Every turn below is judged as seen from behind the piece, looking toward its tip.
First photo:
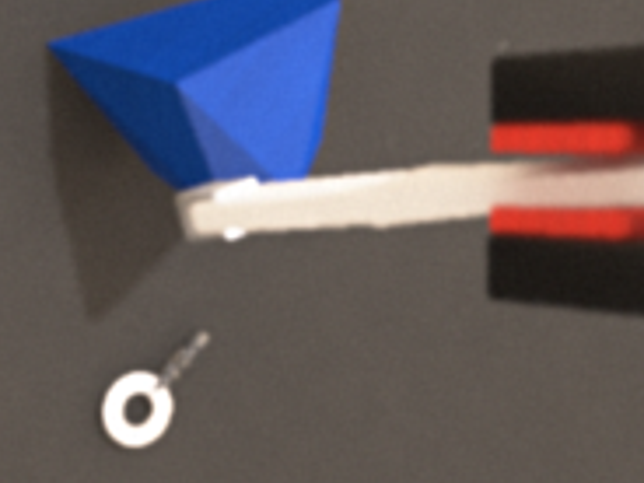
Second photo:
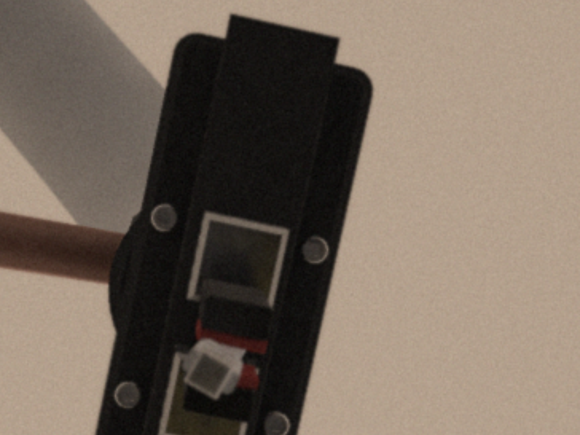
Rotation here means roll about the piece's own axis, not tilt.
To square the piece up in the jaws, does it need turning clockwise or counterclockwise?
clockwise
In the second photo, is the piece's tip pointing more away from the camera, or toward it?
toward
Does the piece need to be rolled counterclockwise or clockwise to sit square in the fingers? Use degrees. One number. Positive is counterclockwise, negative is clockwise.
-17
